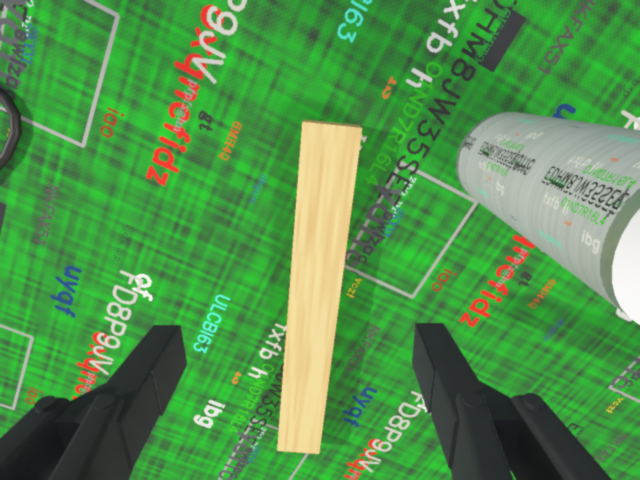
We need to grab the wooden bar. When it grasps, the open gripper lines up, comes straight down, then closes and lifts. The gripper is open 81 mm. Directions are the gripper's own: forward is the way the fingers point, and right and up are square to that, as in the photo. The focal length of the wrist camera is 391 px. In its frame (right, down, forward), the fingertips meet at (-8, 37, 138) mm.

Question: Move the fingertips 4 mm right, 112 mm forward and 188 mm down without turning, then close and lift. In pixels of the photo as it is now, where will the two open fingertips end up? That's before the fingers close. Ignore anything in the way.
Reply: (269, 452) and (371, 452)

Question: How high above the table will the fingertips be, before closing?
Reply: 3 mm

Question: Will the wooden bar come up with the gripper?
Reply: No.

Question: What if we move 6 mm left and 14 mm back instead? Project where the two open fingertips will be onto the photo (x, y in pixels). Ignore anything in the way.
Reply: (151, 372) and (403, 370)

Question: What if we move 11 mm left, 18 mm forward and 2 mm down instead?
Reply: (172, 322) and (375, 320)

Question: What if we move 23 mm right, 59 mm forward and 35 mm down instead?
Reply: (274, 330) and (429, 328)

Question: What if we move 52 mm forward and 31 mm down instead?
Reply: (226, 332) and (387, 331)
